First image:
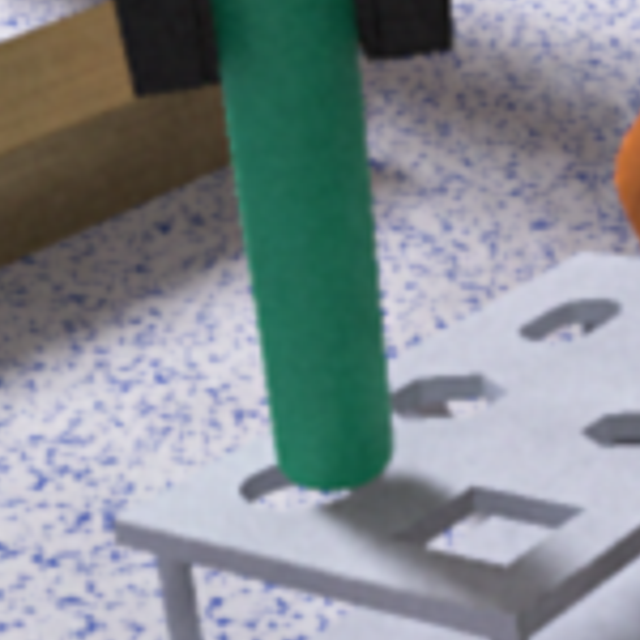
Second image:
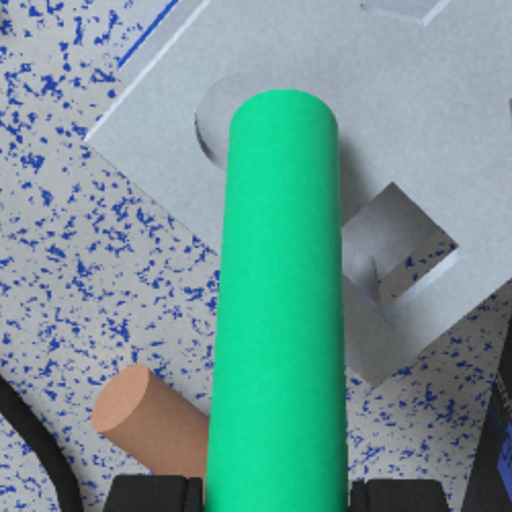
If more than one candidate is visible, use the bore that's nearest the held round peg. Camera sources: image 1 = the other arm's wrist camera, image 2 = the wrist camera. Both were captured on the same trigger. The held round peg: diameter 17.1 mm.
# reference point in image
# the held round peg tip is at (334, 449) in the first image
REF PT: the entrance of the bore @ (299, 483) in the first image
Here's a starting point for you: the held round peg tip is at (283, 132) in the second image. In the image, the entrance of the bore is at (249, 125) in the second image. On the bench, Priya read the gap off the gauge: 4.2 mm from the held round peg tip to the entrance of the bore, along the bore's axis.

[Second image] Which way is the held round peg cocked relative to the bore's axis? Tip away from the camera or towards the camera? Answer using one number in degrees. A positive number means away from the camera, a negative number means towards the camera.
-21

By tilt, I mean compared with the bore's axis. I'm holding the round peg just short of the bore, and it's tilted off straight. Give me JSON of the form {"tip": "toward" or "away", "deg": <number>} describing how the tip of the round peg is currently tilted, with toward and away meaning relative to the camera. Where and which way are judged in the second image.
{"tip": "toward", "deg": 21}
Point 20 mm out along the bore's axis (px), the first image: (282, 351)
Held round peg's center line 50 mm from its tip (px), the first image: (301, 165)
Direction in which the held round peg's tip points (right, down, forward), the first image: [0.13, 0.66, 0.74]
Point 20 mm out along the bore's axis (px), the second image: (244, 171)
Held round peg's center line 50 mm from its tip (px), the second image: (278, 396)
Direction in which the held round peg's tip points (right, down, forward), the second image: [0.04, -0.81, 0.59]
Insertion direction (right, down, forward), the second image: [0.04, -0.53, 0.84]
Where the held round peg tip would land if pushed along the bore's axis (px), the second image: (283, 124)
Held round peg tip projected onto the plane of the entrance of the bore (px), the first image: (338, 476)
